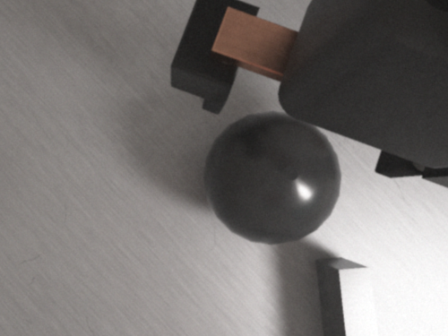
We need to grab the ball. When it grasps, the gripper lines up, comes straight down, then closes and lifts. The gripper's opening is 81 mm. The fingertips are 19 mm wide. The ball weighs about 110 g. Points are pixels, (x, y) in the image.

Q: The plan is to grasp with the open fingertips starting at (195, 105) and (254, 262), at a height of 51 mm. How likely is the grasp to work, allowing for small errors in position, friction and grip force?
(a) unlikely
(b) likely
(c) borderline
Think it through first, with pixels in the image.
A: Way in: clear.
The fingers overlap it by 14 mm from their tips.
They meet a corner or a slope.
That's too steep for friction to hold.
Answer: a
